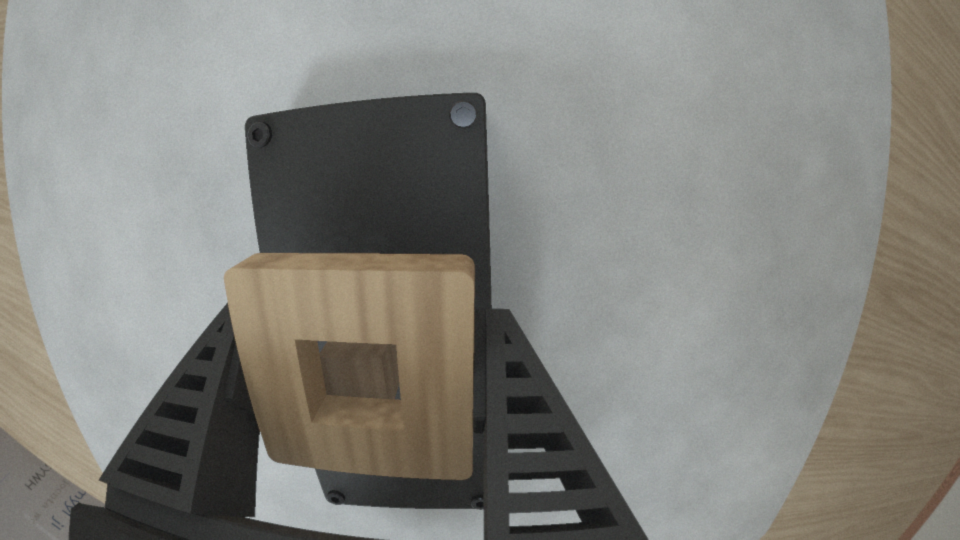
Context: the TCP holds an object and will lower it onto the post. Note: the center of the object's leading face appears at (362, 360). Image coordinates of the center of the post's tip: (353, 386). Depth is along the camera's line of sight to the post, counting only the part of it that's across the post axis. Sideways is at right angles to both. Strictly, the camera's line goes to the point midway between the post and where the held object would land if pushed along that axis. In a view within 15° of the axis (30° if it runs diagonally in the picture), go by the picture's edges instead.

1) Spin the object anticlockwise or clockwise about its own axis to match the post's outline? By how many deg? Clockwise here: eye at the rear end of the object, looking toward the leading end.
Anticlockwise, 2.7 degrees

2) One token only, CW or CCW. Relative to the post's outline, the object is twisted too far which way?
CW

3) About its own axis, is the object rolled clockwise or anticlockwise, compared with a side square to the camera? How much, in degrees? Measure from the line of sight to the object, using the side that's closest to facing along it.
Anticlockwise, 28.0 degrees

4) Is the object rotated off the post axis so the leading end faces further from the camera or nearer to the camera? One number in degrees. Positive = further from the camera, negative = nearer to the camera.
0.0

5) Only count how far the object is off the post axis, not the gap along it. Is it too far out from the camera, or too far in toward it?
Too far in toward the camera, 8.3 mm.

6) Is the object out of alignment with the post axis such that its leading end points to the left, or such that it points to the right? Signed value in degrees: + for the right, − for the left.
0.5
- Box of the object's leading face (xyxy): [248, 252, 474, 448]
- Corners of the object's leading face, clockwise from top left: (248, 252), (474, 254), (472, 448), (285, 434)
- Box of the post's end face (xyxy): [316, 357, 390, 414]
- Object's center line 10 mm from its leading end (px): (350, 386)
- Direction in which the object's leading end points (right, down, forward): [0.00, -0.31, 0.95]
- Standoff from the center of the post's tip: 1.4 mm
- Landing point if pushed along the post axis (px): (364, 356)
